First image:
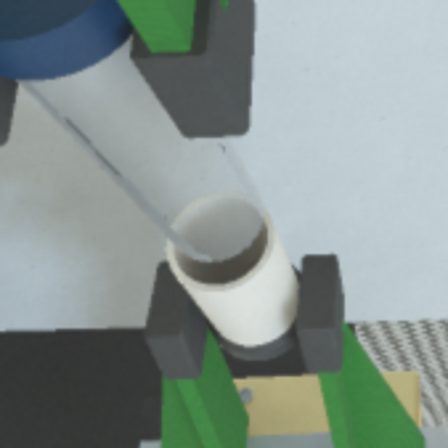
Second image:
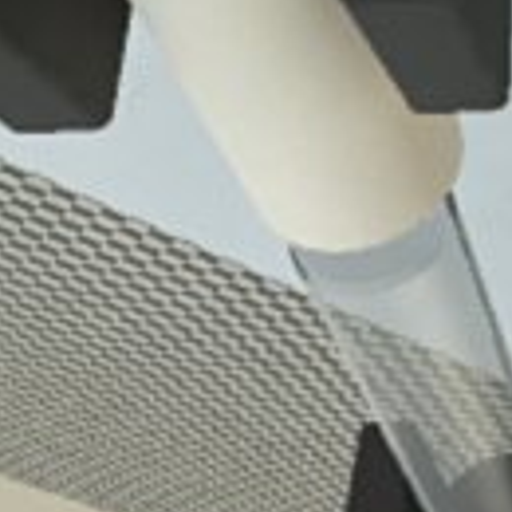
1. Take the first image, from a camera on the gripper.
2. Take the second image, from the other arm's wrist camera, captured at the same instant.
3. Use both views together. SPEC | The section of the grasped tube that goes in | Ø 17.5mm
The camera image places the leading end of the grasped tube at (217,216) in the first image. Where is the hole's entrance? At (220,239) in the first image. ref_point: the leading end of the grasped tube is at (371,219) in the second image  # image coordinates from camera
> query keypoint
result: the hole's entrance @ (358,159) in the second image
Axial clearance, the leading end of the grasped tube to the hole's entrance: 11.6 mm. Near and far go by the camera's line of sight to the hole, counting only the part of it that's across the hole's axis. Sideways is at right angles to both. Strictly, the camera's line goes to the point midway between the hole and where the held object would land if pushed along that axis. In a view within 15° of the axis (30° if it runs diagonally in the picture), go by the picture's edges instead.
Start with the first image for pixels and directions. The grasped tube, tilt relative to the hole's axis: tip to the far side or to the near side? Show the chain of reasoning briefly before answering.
If it were straight, the grasped tube would be seen about 26° from end-on
It's seen about 23° from end-on
Its back end leans 26 - 23 = 3° to the near side, so its tip points to the far side
=> Far side

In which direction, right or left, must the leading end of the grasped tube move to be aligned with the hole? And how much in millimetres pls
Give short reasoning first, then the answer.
Tip at (217,216), hole at (220,239)
Gap along the axis ≈ 11.6 mm
Pushed straight in, it lands at (229,238)
Its miss has a component of 8.2 px right
Scale that way ≈ 5.46 px/mm
Offset = 8.2 / 5.46 = 1.5 mm
=> 1.5 mm left

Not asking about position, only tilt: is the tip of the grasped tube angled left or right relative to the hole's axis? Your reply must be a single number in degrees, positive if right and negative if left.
3

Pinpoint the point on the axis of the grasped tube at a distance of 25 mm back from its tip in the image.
(180,166)

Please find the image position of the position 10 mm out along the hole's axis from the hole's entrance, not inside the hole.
(209,220)

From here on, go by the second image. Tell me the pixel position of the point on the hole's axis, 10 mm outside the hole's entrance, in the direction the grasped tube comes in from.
(383,212)

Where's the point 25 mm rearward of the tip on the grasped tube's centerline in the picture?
(424,340)

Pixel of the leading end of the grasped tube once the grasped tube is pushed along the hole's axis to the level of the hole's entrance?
(341,159)
